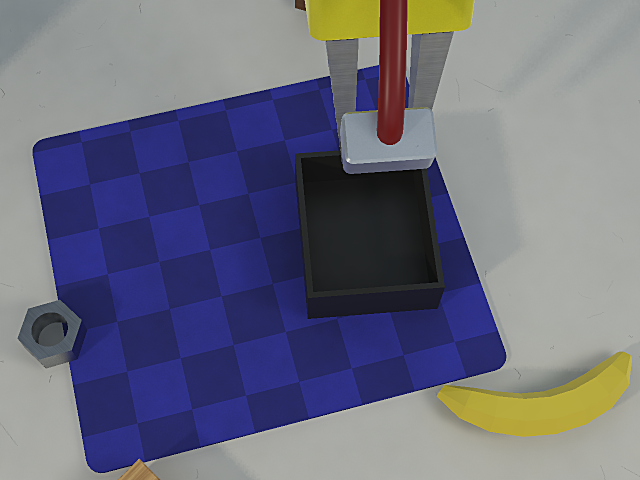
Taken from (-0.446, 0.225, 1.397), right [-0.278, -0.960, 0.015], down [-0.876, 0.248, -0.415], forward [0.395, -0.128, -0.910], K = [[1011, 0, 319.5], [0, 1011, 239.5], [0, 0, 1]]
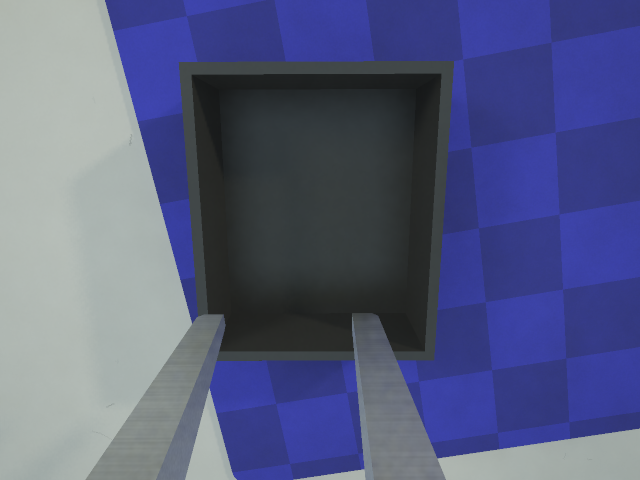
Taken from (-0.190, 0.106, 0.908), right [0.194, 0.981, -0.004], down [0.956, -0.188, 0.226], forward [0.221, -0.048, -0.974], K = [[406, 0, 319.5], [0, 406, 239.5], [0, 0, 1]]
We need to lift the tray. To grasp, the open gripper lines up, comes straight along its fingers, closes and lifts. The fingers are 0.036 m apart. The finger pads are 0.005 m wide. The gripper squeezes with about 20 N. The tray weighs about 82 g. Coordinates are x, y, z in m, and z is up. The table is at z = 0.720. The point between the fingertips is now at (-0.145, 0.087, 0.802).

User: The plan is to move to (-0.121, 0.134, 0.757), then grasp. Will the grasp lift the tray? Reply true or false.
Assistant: true
